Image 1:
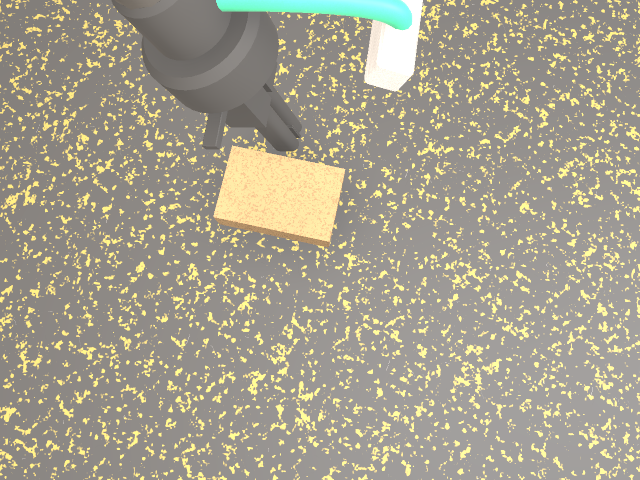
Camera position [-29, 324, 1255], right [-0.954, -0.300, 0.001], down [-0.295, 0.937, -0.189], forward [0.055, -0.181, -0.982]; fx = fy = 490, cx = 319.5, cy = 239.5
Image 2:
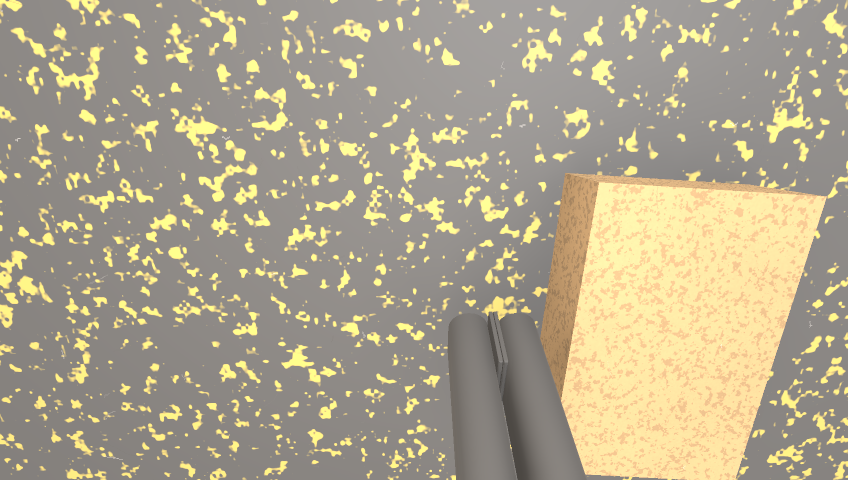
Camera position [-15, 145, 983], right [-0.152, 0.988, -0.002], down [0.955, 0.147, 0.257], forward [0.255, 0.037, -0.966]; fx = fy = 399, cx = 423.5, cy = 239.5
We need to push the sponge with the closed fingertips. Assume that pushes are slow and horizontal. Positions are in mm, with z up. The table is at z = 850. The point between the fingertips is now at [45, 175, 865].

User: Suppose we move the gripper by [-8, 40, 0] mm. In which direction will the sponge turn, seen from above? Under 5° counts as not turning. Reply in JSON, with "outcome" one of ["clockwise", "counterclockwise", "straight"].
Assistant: {"outcome": "straight"}

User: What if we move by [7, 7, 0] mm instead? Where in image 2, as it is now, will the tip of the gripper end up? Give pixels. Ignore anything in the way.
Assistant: [505, 359]
